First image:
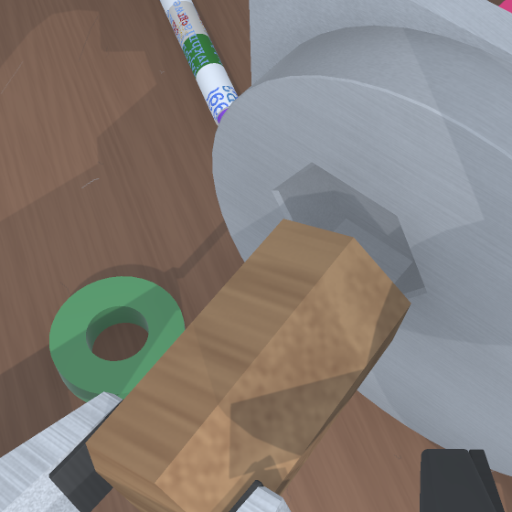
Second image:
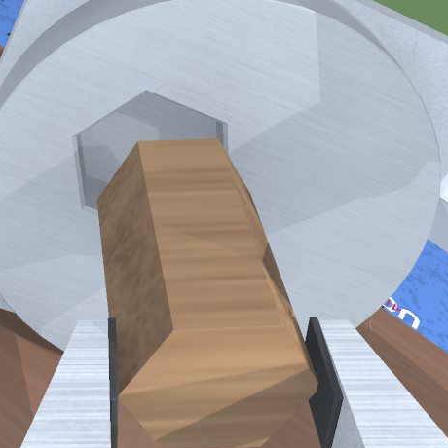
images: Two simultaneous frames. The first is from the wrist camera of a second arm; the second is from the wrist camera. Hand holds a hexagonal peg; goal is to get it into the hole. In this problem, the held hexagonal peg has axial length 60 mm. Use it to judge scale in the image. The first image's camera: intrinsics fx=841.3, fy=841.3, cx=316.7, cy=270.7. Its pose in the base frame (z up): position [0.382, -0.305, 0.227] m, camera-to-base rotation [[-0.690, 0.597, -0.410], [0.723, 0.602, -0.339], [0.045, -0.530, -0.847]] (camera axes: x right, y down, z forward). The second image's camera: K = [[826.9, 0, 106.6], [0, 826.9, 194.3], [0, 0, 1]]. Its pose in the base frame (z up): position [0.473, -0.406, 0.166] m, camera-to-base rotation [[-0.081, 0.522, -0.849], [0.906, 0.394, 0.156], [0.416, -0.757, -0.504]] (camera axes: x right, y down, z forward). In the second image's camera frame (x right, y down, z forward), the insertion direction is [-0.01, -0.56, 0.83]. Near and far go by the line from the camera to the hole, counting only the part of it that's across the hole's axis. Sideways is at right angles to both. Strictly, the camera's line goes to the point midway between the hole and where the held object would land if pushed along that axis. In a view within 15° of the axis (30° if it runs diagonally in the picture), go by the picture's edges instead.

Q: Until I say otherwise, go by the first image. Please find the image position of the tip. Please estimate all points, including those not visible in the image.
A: (339, 281)
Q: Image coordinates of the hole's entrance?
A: (346, 240)
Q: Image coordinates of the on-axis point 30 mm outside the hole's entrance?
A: (259, 333)
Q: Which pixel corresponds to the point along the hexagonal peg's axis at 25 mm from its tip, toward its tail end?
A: (270, 367)
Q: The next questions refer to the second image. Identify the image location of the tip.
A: (174, 197)
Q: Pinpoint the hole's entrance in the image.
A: (152, 168)
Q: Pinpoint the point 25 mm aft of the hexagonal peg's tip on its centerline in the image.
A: (190, 265)
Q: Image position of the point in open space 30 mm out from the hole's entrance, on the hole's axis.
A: (160, 242)
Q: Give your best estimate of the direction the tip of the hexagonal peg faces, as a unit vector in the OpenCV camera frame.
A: [-0.07, -0.58, 0.81]
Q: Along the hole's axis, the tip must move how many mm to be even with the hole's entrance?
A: 9.6 mm
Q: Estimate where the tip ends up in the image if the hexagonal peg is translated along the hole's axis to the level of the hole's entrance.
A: (171, 175)
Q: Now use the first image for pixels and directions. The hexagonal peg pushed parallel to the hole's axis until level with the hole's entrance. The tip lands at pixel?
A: (365, 252)
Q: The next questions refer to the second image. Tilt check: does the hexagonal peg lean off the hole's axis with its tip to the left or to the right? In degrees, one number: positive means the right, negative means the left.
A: -3
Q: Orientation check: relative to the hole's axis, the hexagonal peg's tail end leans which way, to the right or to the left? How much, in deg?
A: right, 3 degrees
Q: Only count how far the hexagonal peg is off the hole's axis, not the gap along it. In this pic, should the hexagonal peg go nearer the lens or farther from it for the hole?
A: Nearer
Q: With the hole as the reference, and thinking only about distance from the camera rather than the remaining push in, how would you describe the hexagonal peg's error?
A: Further from the camera than the target
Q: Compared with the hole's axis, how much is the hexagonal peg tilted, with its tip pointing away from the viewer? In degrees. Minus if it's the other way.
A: -2
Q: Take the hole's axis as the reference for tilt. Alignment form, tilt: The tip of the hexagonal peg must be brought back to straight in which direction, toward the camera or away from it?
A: The tip must be brought back 2° away from the camera.
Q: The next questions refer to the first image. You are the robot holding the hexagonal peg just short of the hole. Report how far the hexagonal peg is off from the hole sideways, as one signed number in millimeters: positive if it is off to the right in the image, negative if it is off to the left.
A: +4.9 mm
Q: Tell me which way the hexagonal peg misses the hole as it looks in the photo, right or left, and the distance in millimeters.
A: Right, 4.9 millimeters
